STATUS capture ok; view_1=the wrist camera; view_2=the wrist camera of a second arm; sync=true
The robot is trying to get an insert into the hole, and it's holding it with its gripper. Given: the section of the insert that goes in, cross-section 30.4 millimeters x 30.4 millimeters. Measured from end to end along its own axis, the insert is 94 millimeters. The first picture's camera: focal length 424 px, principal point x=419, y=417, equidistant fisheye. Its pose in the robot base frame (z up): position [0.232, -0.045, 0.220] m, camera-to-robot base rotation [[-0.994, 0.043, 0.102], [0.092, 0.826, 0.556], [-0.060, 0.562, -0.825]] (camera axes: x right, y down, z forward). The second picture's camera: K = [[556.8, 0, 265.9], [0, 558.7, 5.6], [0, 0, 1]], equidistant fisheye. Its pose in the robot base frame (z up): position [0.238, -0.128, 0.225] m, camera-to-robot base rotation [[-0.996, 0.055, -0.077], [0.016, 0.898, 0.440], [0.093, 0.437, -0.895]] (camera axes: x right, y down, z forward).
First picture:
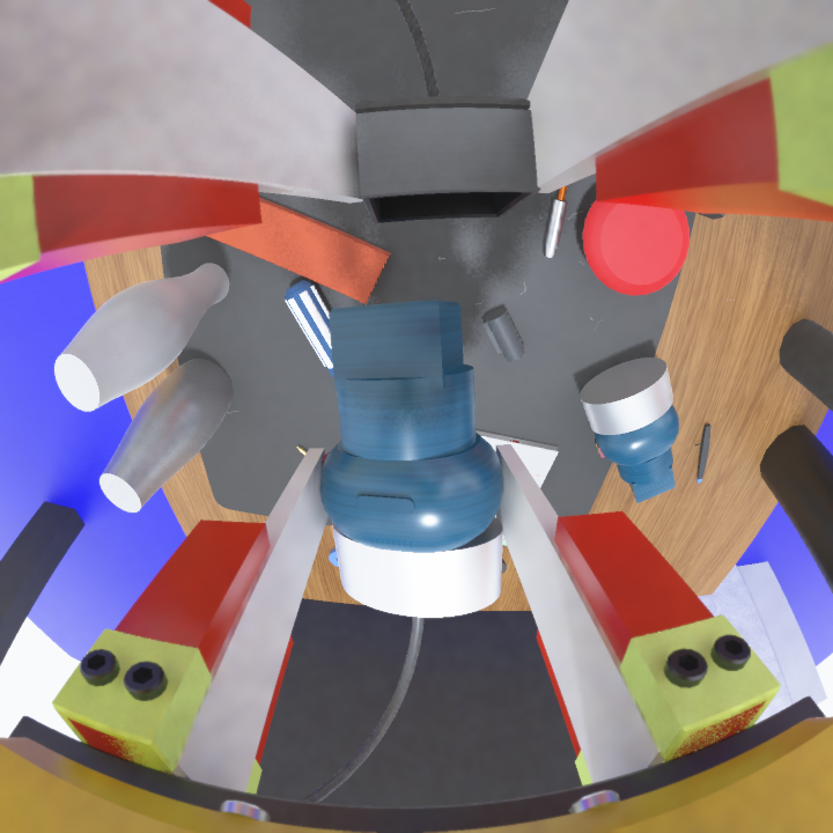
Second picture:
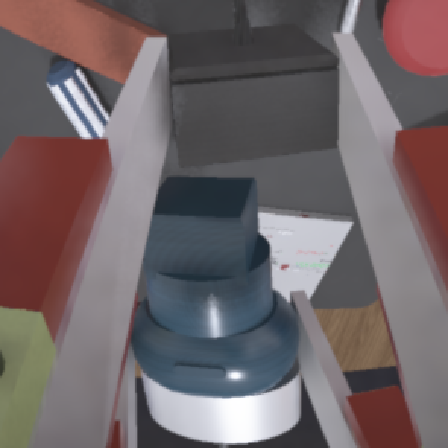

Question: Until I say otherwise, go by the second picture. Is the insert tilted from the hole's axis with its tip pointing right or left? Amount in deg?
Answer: 0.5 degrees right

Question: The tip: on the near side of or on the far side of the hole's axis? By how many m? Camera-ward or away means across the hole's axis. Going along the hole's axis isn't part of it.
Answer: 0.0110 m to the far side

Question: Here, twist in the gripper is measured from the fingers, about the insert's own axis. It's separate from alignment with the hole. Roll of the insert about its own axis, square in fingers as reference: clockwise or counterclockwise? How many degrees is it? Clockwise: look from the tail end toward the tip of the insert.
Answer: 17.3 degrees counterclockwise

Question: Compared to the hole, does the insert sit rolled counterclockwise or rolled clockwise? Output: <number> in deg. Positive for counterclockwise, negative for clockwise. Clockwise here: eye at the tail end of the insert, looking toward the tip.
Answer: 17.6

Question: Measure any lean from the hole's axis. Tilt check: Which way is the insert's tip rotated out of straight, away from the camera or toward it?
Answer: The tip is rotated 4.2° away from the camera.

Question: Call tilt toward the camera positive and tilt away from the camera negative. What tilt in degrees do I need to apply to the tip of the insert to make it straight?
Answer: +4.2°
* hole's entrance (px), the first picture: x=444, y=207
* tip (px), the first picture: x=399, y=304
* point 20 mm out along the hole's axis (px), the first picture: x=449, y=282
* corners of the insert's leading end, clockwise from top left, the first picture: x=332, y=308, x=436, y=299, x=457, y=302, x=372, y=308
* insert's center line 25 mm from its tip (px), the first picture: x=404, y=389
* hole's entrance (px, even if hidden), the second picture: x=247, y=129
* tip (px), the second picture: x=200, y=195
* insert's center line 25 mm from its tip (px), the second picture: x=207, y=264
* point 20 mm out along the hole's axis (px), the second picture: x=251, y=193
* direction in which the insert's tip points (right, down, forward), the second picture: [-0.04, -0.99, -0.10]
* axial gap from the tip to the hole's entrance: 0.0254 m
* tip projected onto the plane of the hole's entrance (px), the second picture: x=193, y=118
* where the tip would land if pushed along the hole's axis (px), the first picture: x=392, y=218

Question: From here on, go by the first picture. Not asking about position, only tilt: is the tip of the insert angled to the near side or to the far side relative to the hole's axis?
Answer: far side

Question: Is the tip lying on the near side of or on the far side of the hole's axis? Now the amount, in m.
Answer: 0.0118 m to the far side

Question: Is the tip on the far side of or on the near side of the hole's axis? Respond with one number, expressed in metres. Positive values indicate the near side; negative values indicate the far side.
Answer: -0.0118
